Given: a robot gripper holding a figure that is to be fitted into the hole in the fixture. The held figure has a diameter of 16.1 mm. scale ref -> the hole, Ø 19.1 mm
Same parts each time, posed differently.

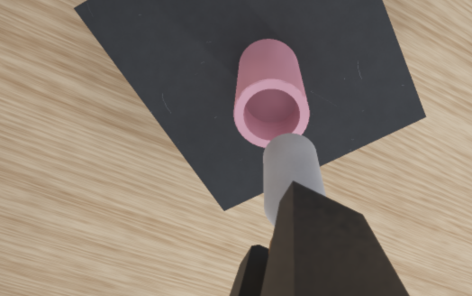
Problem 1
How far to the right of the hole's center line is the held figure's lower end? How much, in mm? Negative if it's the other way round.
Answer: 5
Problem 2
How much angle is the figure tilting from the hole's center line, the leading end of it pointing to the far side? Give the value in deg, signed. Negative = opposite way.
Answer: 0
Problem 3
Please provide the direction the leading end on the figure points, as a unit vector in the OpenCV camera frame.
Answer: [-0.12, -0.50, 0.86]
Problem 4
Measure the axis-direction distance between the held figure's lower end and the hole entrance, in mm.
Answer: 22 mm

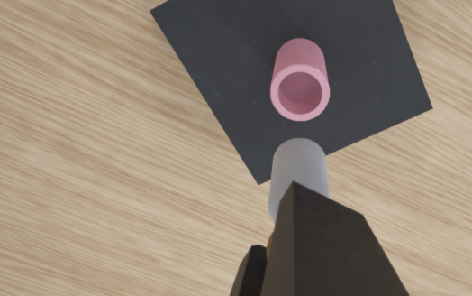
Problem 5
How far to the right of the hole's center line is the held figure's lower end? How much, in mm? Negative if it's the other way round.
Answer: 0
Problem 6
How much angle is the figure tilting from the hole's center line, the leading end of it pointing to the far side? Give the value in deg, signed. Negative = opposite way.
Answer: 0
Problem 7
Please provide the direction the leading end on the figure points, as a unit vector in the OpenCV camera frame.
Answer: [-0.05, -0.46, 0.89]
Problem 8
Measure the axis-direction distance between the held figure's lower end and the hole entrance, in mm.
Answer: 63 mm

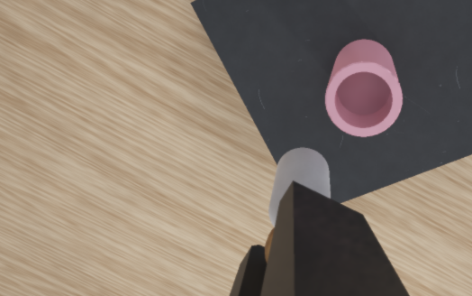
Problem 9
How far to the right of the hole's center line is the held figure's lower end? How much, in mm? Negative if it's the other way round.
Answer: -15
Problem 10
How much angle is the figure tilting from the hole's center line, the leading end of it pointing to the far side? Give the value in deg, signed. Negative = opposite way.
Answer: 2
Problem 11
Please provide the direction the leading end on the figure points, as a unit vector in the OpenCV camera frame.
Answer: [-0.02, -0.38, 0.92]
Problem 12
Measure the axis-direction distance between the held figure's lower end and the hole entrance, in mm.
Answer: 20 mm

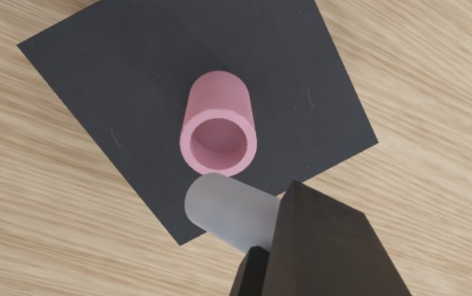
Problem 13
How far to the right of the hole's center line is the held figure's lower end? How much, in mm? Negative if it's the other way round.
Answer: -2
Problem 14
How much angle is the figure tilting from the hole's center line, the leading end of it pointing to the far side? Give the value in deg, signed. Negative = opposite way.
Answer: 12
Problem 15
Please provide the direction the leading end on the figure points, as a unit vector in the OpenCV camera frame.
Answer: [-0.70, -0.21, 0.68]
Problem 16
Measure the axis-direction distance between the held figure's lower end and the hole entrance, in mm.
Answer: 27 mm

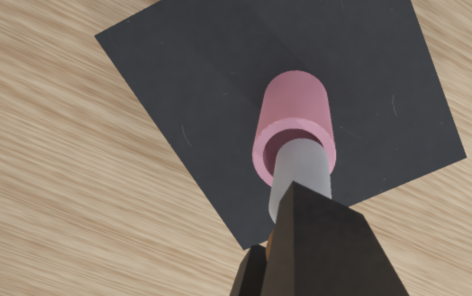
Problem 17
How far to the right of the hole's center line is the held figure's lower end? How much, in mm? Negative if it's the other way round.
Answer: 2
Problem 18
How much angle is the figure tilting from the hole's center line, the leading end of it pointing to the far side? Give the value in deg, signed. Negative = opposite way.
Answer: 0
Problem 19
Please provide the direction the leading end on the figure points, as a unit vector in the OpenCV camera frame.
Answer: [-0.02, -0.45, 0.89]
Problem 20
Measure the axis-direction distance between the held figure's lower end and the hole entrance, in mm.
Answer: 0 mm

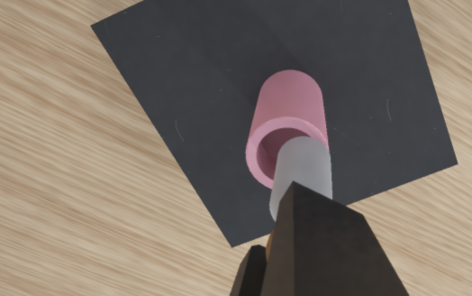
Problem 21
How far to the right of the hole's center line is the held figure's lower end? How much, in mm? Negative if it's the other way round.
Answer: 5
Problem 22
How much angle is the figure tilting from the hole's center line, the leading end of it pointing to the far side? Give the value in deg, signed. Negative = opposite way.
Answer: -1
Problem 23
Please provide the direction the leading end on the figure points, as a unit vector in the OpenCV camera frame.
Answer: [-0.01, -0.47, 0.88]
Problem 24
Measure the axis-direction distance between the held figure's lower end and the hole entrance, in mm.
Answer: 1 mm
